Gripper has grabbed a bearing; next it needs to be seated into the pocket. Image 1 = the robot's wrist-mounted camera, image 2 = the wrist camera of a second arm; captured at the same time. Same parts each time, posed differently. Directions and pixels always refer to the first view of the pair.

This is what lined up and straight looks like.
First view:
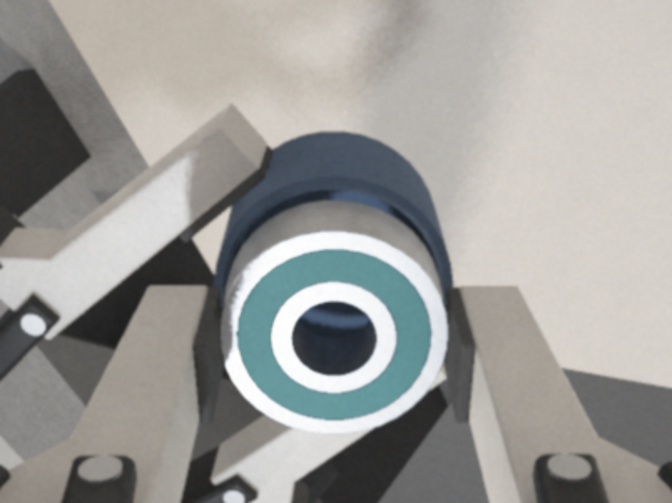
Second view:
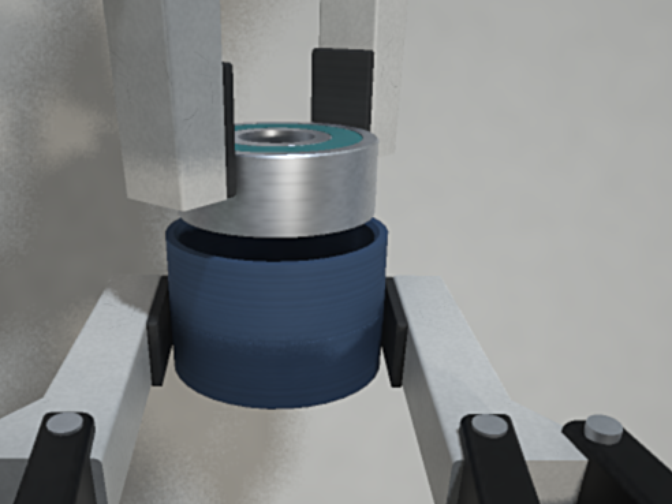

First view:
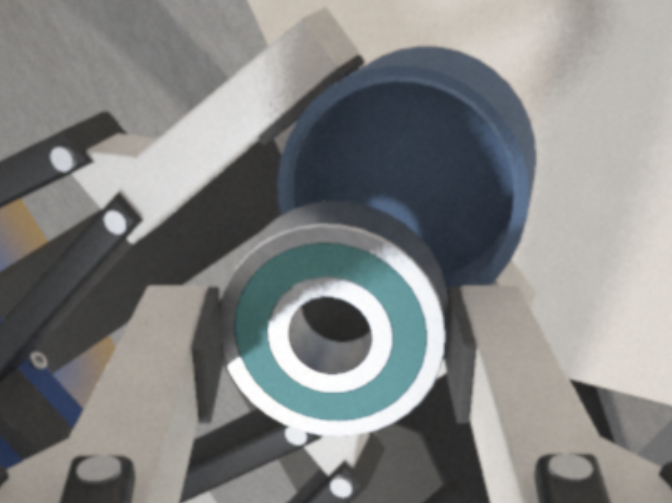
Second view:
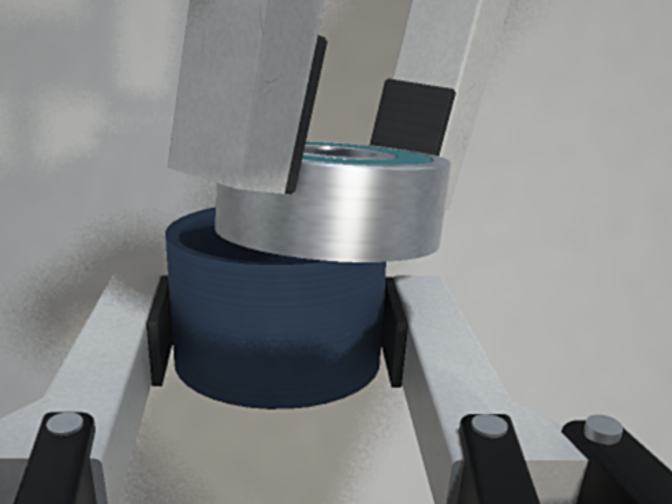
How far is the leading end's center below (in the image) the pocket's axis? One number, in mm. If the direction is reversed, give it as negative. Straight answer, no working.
17.8
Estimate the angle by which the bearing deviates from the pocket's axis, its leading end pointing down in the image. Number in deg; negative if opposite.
0
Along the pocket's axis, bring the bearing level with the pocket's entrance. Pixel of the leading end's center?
(346, 296)
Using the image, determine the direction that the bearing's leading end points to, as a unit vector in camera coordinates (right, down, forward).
[0.13, -0.45, 0.88]
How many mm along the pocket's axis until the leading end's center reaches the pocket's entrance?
4.4 mm

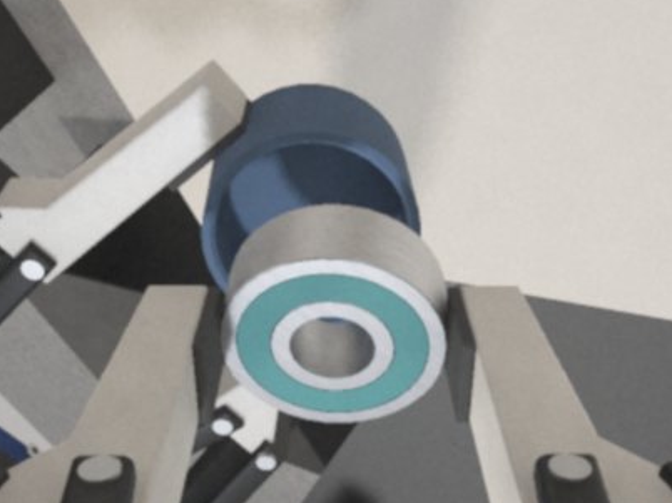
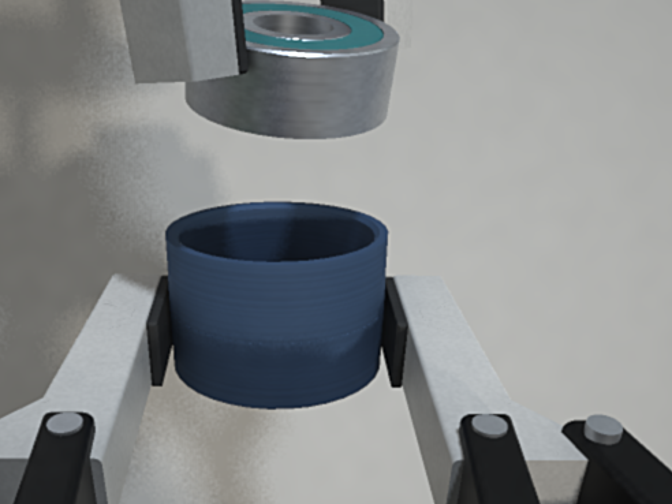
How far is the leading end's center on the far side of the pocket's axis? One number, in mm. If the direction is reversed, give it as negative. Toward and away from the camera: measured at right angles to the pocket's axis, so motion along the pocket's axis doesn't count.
-0.7
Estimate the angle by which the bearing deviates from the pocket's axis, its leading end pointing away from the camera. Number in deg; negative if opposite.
-11
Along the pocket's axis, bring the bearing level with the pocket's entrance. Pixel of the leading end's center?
(332, 234)
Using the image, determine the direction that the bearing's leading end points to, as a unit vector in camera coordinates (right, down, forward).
[0.06, -0.73, 0.69]
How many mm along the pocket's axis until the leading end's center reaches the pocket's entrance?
22.5 mm

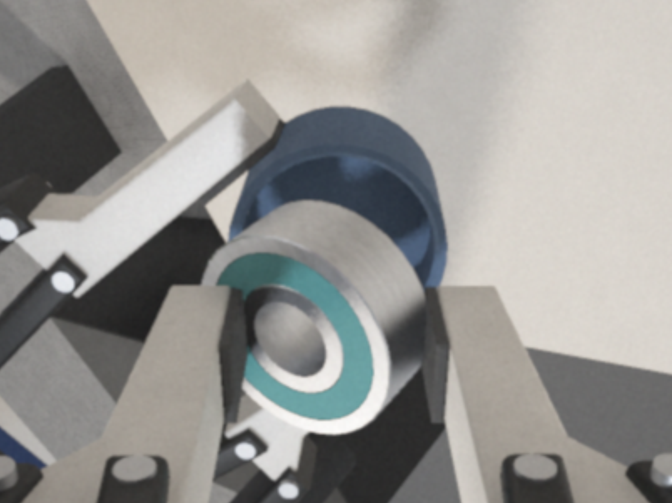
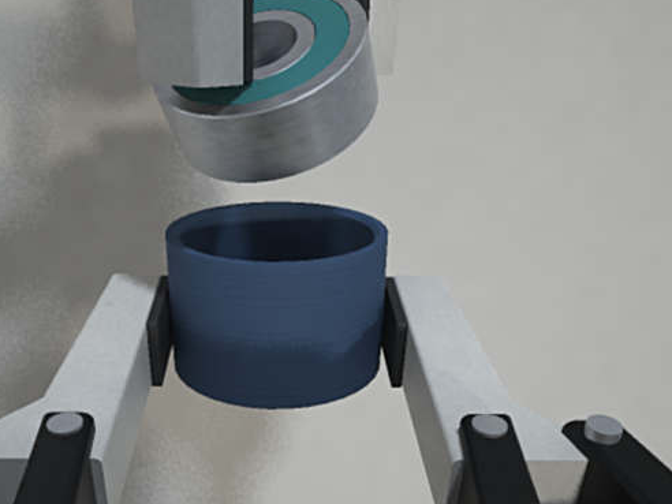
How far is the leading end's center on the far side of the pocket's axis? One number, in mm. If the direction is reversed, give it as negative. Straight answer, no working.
-0.2
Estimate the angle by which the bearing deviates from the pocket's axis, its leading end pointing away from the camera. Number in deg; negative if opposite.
-10
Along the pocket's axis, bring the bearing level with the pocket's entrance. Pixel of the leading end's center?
(337, 252)
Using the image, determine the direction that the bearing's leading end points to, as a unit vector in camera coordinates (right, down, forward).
[0.53, -0.53, 0.67]
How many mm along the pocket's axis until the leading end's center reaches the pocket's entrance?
21.3 mm

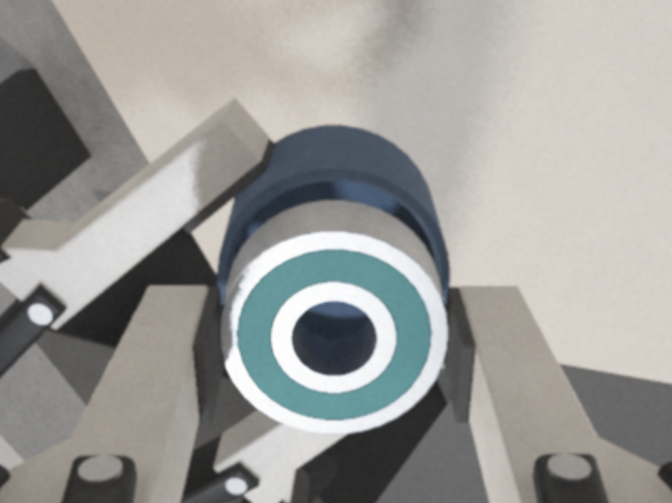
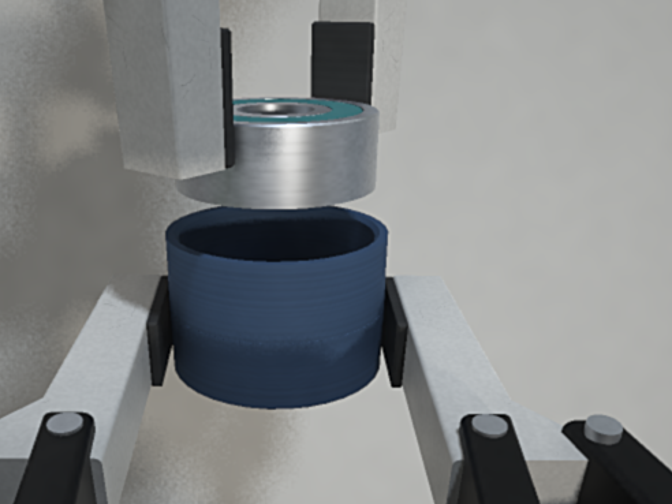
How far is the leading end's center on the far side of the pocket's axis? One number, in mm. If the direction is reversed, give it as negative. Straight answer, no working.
-0.1
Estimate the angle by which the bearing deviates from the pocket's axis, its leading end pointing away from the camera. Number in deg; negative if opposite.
0
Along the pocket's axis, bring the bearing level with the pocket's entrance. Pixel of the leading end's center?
(333, 281)
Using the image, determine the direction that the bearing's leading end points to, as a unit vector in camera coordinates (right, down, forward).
[-0.01, -0.52, 0.86]
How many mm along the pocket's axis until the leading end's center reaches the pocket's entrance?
8.5 mm

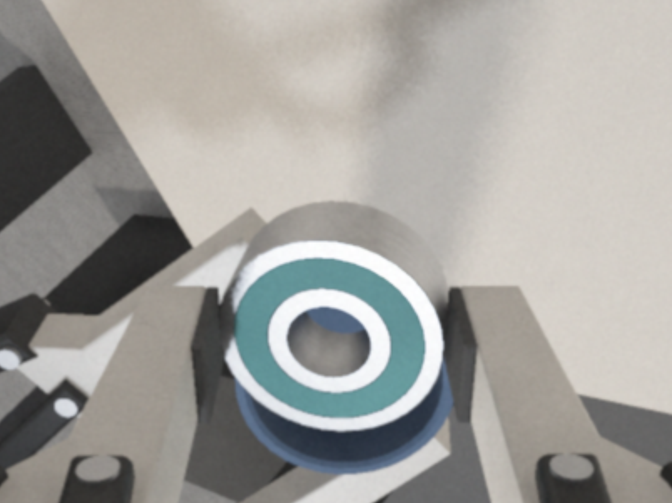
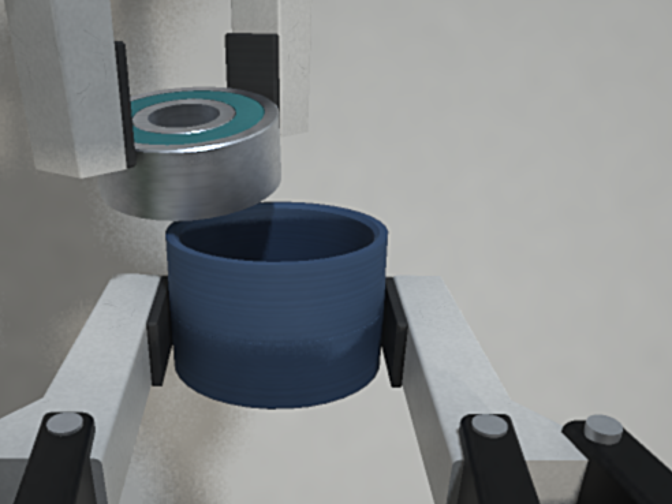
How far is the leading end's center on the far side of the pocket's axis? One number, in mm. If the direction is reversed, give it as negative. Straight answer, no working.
-21.5
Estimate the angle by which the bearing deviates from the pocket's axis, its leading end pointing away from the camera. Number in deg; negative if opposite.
-5
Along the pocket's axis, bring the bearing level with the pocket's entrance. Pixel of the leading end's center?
(341, 283)
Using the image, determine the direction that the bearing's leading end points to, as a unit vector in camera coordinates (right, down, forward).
[0.16, -0.60, 0.79]
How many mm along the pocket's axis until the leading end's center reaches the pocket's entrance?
6.3 mm
